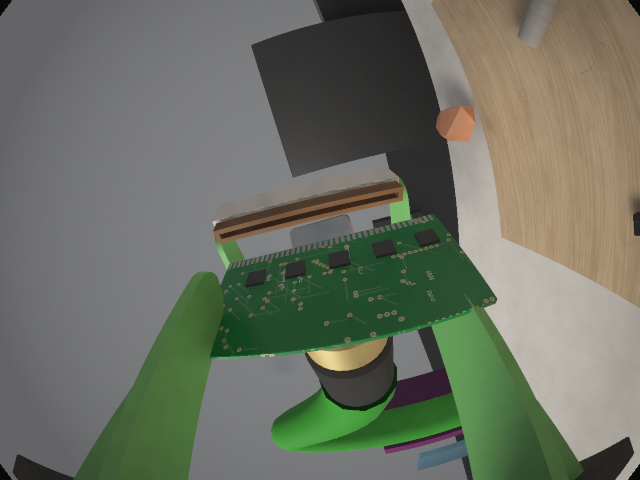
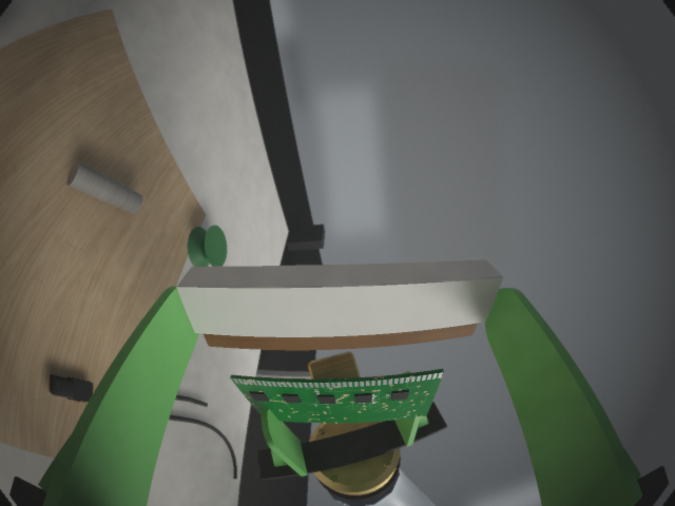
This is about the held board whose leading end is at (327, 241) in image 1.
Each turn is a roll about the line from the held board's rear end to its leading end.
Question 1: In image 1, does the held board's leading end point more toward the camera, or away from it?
Away

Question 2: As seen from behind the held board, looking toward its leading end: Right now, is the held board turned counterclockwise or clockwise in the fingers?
Counterclockwise

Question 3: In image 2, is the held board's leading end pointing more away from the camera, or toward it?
Toward

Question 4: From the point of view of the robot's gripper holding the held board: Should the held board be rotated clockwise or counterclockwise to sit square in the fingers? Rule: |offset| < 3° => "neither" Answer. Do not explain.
Clockwise
